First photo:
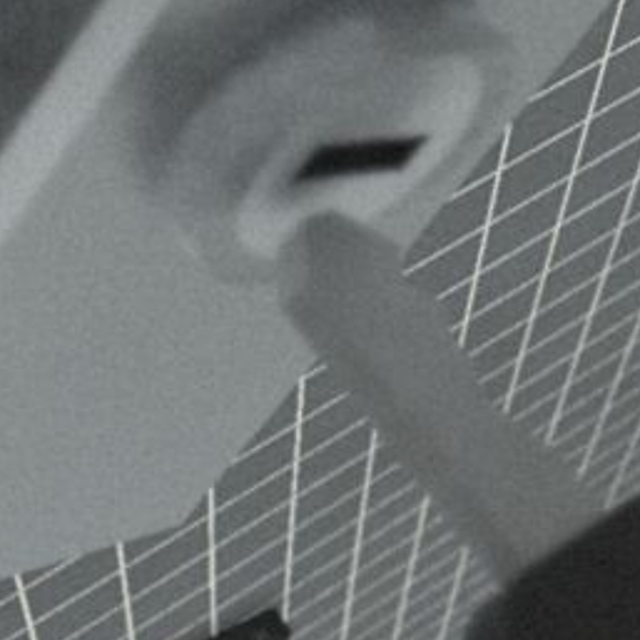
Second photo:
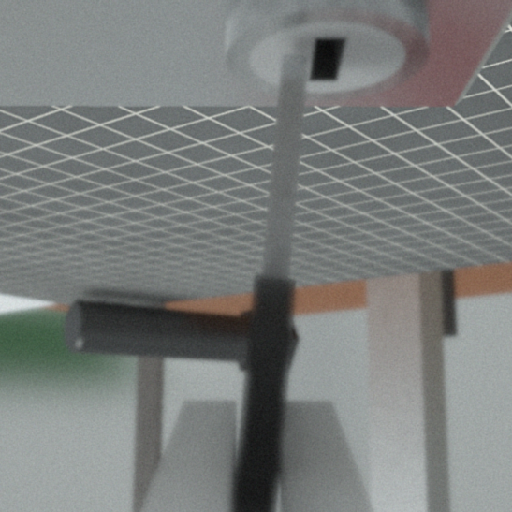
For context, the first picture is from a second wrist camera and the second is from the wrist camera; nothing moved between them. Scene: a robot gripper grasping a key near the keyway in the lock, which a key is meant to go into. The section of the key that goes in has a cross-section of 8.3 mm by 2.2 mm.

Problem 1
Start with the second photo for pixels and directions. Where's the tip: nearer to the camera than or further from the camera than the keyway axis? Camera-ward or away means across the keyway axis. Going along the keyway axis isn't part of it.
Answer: Nearer
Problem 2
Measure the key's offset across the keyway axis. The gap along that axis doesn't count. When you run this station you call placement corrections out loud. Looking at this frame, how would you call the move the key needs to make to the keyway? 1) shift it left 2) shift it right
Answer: 2
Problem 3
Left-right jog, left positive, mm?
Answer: -3 mm
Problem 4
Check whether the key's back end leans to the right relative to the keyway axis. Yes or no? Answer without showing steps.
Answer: No
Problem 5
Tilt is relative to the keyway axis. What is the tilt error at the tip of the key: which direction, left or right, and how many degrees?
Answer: Right, 6°
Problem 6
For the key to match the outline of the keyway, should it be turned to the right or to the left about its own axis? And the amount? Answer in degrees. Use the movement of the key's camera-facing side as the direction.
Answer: 0°
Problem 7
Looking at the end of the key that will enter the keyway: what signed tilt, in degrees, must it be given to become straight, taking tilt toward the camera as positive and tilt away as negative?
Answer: -7°
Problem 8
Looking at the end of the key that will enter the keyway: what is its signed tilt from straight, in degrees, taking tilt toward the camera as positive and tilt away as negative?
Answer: 7°
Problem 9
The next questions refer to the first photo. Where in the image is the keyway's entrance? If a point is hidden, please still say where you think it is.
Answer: (361, 157)
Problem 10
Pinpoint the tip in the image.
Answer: (305, 226)
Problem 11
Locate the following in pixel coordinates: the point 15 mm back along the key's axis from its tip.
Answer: (497, 471)
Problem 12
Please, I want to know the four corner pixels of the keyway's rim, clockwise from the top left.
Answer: (316, 143), (432, 132), (402, 170), (285, 184)
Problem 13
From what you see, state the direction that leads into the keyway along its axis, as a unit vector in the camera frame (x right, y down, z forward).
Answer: [-0.63, -0.76, 0.16]
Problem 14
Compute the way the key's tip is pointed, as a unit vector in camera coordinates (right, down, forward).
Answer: [-0.62, -0.79, 0.01]
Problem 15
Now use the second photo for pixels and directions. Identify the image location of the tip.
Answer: (294, 59)
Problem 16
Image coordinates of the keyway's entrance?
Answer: (326, 60)
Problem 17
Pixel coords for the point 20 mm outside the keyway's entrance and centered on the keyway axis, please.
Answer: (329, 272)
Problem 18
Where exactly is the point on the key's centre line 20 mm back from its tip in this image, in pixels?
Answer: (274, 284)
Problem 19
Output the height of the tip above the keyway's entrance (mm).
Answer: 1
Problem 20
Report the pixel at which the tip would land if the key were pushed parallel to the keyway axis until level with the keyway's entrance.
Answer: (294, 45)
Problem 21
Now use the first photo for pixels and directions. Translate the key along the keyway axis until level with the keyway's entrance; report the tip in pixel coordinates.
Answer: (288, 205)
